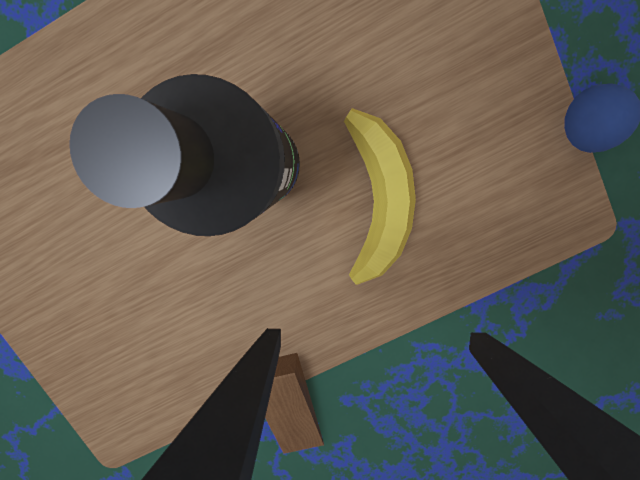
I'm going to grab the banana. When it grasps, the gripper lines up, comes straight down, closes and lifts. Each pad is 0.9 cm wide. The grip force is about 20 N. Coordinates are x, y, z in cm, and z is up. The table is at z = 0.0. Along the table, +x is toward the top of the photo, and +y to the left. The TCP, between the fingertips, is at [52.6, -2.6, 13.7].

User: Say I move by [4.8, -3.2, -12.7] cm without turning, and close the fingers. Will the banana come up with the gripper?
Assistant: Yes

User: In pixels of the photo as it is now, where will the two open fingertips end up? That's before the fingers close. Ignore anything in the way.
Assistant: [341, 199] and [447, 201]

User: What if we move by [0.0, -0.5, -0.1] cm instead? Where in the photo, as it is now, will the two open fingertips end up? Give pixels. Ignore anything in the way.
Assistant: [291, 336] and [479, 339]

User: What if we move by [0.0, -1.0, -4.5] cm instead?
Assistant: [309, 298] and [454, 301]

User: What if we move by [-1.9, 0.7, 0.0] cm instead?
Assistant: [265, 376] and [449, 379]
